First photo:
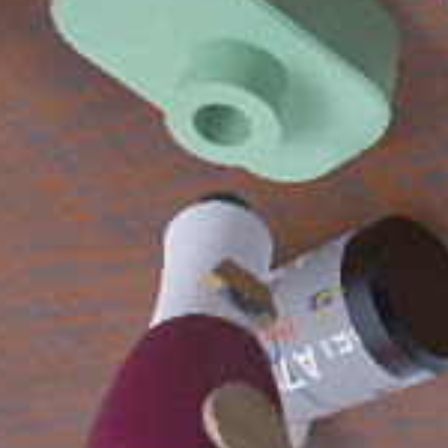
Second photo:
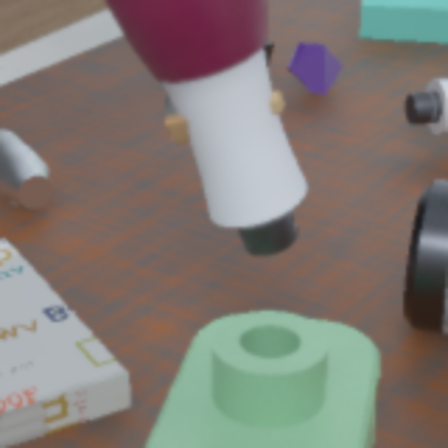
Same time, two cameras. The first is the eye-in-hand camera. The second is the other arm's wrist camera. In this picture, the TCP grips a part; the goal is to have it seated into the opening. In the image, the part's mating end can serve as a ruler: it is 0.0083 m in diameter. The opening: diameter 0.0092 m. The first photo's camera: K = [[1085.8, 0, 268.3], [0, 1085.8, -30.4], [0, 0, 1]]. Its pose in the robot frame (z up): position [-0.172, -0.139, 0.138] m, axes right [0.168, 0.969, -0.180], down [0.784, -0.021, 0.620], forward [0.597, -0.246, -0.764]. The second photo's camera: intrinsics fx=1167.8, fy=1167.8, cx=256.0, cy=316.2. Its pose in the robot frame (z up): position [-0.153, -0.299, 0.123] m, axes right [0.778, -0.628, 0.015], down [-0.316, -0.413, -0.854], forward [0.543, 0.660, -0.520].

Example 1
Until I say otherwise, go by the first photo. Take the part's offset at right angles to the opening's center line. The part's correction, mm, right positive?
-3.6 mm

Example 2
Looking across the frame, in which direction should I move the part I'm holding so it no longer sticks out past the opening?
To the left.

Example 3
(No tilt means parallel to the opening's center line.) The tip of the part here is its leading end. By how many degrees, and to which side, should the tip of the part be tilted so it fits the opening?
4° to the right

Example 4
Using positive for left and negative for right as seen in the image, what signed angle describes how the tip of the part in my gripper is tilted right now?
4°

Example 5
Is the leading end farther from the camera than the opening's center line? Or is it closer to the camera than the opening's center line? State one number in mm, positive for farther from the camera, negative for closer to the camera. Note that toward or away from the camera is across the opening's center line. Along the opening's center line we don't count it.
1.1

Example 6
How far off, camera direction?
1.1 mm too far from the camera.

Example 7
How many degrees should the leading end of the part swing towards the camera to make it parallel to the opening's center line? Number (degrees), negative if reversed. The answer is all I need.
17
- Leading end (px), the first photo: (223, 215)
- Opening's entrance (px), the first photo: (222, 125)
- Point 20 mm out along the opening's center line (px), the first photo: (191, 233)
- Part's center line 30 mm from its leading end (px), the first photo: (200, 372)
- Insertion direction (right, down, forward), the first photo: [0.18, -0.62, 0.76]
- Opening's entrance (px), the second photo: (270, 341)
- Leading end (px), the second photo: (272, 241)
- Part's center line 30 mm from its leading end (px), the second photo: (208, 52)
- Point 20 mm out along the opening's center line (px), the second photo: (273, 221)
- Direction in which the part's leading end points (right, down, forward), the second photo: [0.29, 0.80, 0.52]
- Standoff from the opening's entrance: 14.9 mm
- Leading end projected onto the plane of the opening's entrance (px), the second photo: (270, 328)
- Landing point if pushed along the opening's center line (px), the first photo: (244, 136)
